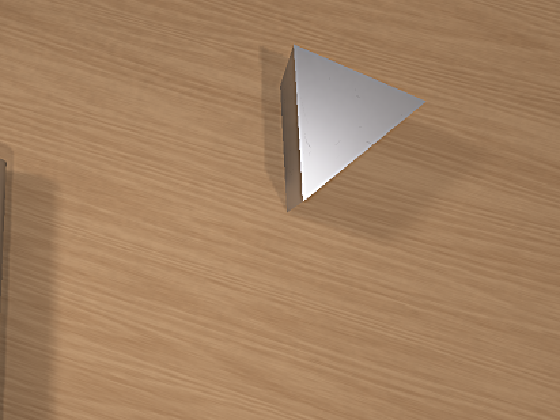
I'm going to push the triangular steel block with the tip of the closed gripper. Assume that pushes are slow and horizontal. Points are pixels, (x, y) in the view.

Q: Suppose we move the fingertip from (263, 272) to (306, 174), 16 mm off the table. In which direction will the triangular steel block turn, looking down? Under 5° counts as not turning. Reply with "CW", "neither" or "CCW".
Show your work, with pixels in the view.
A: In the view, it goes mostly up.
The center of mass is at (327, 129). Projected to the push's height, it's at (324, 133).
The push's line passes through the center of mass.
Pushing up, through the center of mass, slides it with almost no turn.
Answer: neither
